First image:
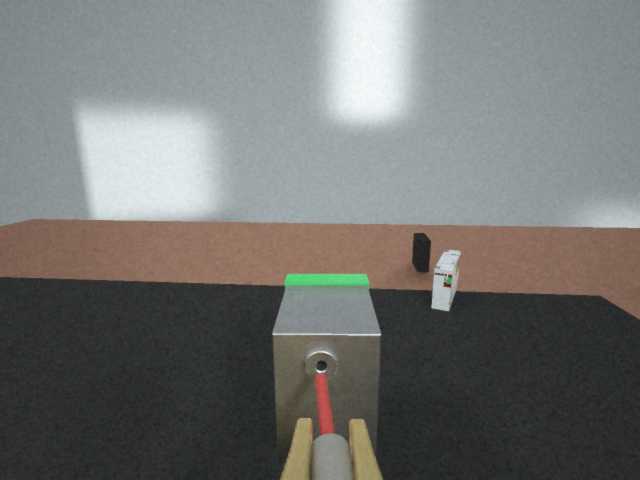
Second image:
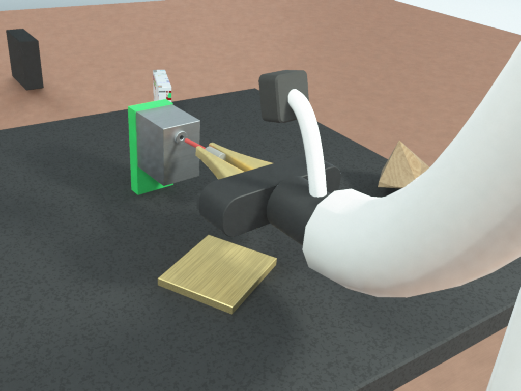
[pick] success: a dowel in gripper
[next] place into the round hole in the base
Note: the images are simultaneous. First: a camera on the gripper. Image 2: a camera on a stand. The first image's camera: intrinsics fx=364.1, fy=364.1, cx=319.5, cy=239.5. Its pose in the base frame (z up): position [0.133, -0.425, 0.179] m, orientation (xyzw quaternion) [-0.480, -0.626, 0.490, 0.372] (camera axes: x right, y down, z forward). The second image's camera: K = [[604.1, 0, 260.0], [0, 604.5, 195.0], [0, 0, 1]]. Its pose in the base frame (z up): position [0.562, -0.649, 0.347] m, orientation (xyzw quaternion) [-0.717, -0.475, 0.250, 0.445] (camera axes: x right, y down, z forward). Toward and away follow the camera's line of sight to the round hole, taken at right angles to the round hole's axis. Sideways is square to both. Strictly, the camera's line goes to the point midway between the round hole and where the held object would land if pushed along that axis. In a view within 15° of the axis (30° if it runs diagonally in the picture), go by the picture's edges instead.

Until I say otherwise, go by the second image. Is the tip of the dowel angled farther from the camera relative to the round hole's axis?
No
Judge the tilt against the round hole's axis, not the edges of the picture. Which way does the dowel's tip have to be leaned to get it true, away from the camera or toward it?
Away
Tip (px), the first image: (320, 378)
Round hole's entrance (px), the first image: (321, 366)
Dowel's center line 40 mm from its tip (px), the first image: (330, 462)
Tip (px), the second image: (186, 140)
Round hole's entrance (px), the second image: (181, 137)
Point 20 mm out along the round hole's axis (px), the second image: (192, 144)
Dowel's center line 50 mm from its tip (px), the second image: (217, 156)
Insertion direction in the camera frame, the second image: [-0.63, -0.41, 0.66]
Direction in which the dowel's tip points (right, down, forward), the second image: [-0.70, -0.38, 0.61]
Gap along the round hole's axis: 8.5 mm
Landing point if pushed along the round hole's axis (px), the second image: (181, 137)
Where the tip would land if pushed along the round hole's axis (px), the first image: (321, 366)
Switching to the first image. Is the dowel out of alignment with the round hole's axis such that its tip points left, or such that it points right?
Left
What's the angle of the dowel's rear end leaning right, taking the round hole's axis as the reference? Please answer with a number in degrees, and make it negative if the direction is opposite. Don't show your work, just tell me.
5
